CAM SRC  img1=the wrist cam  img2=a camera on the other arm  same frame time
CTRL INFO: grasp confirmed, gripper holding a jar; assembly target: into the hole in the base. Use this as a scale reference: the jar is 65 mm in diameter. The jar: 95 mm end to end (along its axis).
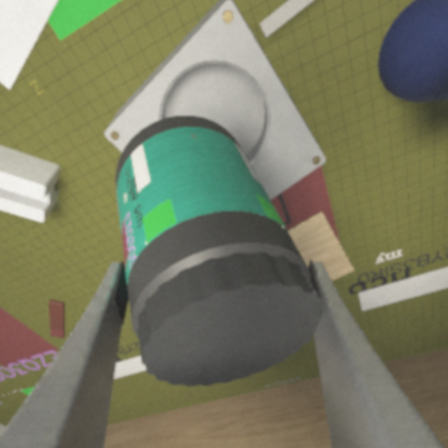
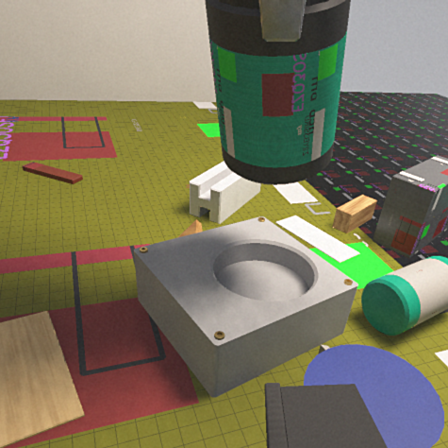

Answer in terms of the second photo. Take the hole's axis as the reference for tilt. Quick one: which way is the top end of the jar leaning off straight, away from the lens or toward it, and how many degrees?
Toward the lens, 14°
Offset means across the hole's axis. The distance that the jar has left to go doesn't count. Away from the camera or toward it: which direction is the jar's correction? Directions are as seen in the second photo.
Toward the camera.
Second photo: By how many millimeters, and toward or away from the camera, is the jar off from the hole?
16 mm away from the camera.
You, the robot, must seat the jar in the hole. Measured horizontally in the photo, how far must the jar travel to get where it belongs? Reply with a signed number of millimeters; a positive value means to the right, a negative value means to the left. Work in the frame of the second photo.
+2 mm
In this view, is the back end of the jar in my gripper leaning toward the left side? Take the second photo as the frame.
Yes
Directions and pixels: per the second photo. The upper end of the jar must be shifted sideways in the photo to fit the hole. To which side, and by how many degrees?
Right, 7°
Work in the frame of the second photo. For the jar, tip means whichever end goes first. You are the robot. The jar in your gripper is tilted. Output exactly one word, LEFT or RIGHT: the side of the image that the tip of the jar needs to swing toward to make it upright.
LEFT
